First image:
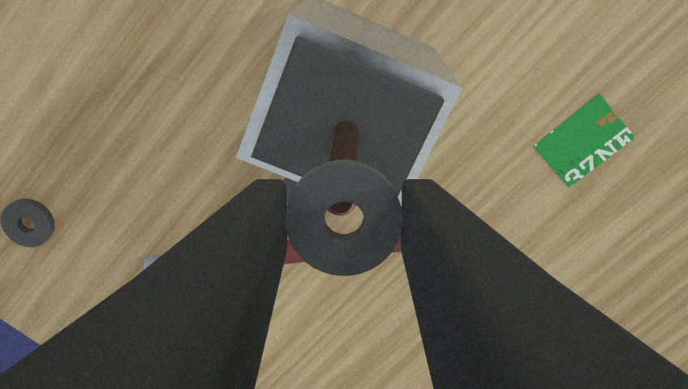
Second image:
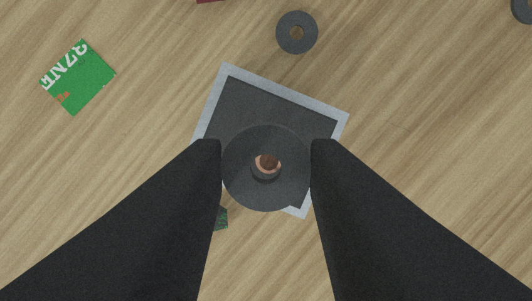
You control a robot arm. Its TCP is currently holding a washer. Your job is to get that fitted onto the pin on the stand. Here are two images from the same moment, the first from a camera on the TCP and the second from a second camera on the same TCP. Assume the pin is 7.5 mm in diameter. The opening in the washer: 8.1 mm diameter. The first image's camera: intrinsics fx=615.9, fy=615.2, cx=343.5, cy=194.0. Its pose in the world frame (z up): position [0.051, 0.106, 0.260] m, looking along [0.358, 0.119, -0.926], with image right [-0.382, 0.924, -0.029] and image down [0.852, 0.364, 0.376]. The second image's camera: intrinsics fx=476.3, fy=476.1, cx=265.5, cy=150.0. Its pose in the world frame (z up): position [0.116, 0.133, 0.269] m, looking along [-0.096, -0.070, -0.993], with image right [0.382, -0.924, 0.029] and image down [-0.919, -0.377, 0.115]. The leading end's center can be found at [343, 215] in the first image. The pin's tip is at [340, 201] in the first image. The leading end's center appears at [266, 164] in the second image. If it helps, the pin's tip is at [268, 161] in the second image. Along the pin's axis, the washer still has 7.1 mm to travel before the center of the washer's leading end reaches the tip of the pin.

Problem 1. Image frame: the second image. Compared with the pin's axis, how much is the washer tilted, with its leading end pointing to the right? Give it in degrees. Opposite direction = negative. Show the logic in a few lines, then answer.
Leading end at [266, 164]
10 mm back along its center line: [266, 176]
If it were straight, that would be at [267, 170]
The difference has a component of 1.2 px to the left
At about 4.08 px/mm, that's 1.2 / 4.08 = 0.3 mm
Its rear end leans asin(0.3 / 10) = 2° that way, so its leading end points to the right
Answer: 2
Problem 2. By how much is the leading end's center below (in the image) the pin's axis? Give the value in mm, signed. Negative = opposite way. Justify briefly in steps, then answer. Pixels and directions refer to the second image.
Leading end at [266, 164], pin at [268, 161]
Gap along the axis ≈ 7.1 mm
Pushed straight on, it lands at [265, 161]
Its miss has a component of 0.1 px toward the bottom of the picture
Scale that way ≈ 3.53 px/mm
Offset = 0.1 / 3.53 = 0.0 mm
Answer: 0.0
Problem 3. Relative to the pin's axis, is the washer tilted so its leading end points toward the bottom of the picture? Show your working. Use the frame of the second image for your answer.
Leading end at [266, 164]
10 mm back along its center line: [266, 176]
If it were straight, that would be at [267, 170]
The difference has a component of 5.4 px toward the bottom of the picture
At about 4.03 px/mm, that's 5.4 / 4.03 = 1.3 mm
Its rear end leans asin(1.3 / 10) = 7° that way, so its leading end points toward the top of the picture
Answer: no
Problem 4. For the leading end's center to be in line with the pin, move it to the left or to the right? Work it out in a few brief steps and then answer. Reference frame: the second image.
Leading end at [266, 164], pin at [268, 161]
Gap along the axis ≈ 7.1 mm
Pushed straight on, it lands at [265, 161]
Its miss has a component of 3.6 px to the left
Scale that way ≈ 3.56 px/mm
Offset = 3.6 / 3.56 = 1.0 mm
Answer: right
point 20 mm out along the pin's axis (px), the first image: [336, 243]
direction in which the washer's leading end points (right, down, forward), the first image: [0.00, -0.25, 0.97]
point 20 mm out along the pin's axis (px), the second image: [271, 172]
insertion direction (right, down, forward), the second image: [-0.03, -0.12, 0.99]
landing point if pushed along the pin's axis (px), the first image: [344, 201]
